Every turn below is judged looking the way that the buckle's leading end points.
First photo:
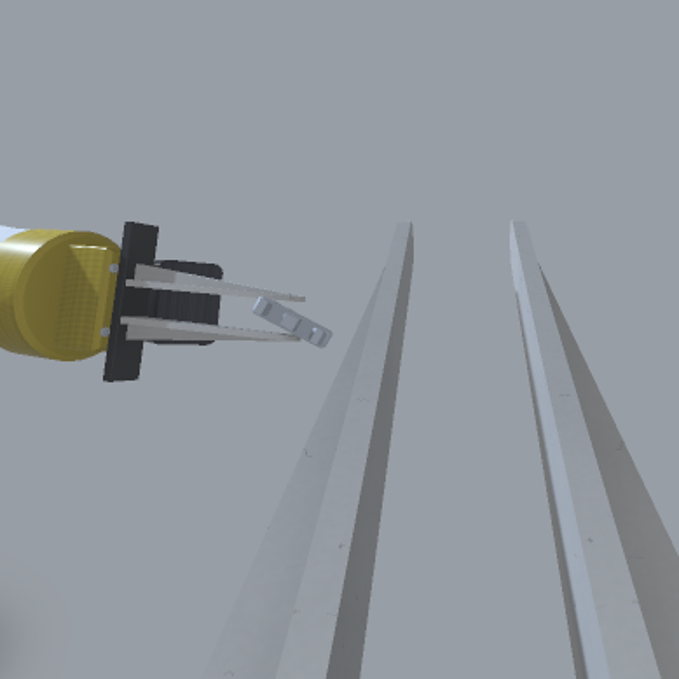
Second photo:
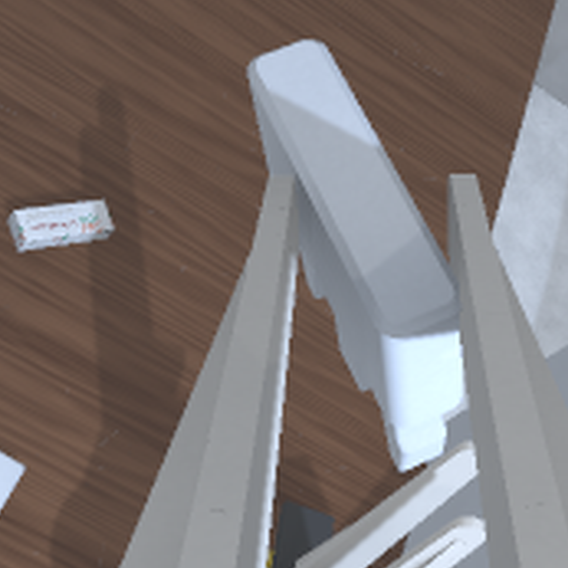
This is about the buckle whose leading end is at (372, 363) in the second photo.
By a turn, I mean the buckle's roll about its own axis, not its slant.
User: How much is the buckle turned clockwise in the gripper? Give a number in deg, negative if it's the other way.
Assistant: -23

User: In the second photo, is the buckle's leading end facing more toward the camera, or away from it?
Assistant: Away
